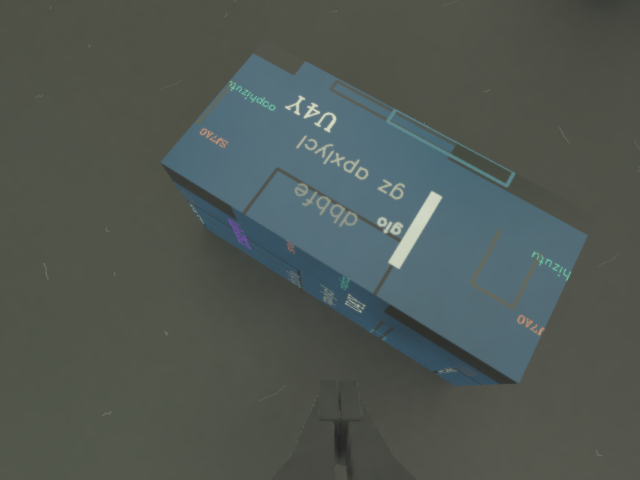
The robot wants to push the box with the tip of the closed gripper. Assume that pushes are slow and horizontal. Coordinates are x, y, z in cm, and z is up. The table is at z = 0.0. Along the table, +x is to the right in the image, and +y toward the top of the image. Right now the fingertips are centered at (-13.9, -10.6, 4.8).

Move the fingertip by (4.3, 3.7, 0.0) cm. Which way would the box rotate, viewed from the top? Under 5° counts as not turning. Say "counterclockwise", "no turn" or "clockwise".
counterclockwise

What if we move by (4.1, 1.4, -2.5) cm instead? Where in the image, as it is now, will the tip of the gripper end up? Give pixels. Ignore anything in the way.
(442, 361)

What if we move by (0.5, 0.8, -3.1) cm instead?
(346, 377)

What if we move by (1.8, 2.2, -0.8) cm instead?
(387, 334)

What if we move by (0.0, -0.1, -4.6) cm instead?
(331, 401)

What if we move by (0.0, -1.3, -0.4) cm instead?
(337, 447)

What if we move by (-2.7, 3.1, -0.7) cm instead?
(257, 307)

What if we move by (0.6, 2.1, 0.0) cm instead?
(353, 333)
